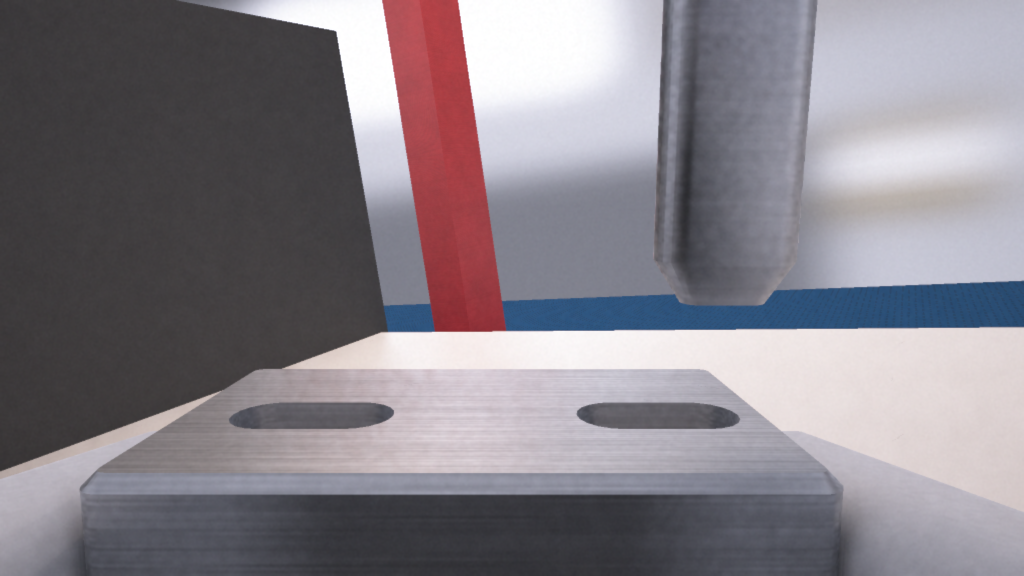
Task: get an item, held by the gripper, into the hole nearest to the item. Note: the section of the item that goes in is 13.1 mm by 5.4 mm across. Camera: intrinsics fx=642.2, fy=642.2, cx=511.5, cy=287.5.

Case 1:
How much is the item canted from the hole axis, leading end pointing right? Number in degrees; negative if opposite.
-1
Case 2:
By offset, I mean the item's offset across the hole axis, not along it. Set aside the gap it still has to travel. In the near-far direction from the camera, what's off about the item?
It's too near the camera.
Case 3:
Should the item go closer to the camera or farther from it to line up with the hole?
Farther
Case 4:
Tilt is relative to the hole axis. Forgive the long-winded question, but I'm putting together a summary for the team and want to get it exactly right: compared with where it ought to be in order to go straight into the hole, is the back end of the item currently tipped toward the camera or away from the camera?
Toward
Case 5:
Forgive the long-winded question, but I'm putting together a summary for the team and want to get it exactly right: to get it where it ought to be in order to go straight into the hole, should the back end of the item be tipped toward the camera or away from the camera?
Away
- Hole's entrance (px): (657, 414)
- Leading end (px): (721, 302)
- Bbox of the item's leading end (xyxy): [679, 298, 763, 305]
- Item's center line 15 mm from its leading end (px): (731, 138)
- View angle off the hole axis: 72°
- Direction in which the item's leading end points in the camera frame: [0.00, 0.98, 0.18]
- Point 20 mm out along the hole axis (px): (662, 214)
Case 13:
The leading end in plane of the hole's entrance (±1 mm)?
No
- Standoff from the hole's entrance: 1.18 cm
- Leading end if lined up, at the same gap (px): (660, 298)
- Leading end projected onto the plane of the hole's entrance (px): (716, 423)
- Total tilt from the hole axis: 3°
